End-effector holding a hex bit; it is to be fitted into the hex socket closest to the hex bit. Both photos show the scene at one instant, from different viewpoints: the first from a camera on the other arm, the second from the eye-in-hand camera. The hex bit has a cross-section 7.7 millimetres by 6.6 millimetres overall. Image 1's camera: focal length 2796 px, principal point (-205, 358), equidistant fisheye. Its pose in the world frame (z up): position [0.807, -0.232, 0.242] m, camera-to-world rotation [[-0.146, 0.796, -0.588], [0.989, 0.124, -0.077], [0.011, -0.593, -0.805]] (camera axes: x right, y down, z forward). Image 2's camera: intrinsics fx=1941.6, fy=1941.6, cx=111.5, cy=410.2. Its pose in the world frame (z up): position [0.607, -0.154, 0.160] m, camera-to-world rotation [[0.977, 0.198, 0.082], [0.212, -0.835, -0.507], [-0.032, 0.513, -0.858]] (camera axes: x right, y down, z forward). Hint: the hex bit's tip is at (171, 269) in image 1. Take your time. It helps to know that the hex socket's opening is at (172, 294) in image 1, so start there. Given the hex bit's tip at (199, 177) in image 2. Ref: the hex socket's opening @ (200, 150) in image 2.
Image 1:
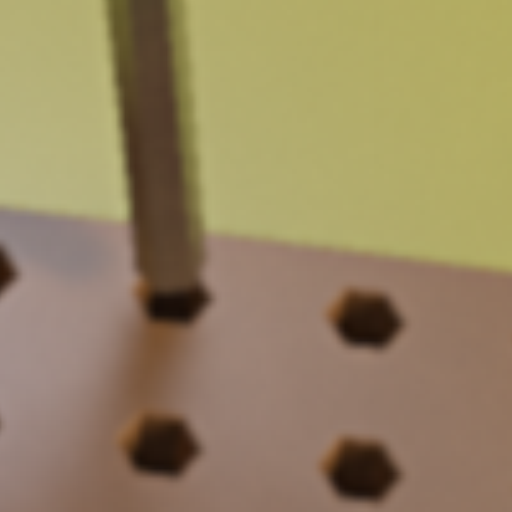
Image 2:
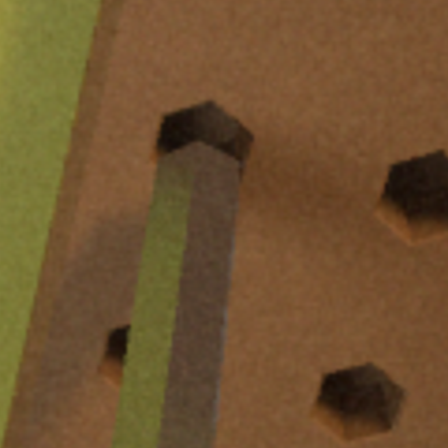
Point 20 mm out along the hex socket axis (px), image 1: (195, 171)
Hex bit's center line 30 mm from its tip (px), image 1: (151, 64)
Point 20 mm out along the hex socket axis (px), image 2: (202, 257)
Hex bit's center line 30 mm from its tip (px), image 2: (167, 417)
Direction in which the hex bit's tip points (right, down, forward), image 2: [0.11, -0.65, 0.75]
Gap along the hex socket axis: 0.41 cm
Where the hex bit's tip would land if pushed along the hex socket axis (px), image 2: (198, 156)
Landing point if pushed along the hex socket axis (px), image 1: (166, 293)
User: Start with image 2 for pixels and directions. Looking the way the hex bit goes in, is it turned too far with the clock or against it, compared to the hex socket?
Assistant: Against it
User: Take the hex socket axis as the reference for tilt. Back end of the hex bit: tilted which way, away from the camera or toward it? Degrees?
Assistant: Away from the camera, 10°
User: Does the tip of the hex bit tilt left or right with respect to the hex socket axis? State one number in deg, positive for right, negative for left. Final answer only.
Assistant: 5
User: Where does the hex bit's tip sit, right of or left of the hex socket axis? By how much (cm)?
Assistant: Left, 0.02 cm
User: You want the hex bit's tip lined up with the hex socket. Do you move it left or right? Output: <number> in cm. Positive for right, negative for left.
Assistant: 0.02
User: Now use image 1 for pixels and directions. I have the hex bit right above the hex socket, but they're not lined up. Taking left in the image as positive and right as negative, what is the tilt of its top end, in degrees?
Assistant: 11°
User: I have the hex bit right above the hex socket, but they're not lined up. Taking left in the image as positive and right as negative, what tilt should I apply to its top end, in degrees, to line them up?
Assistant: -11°
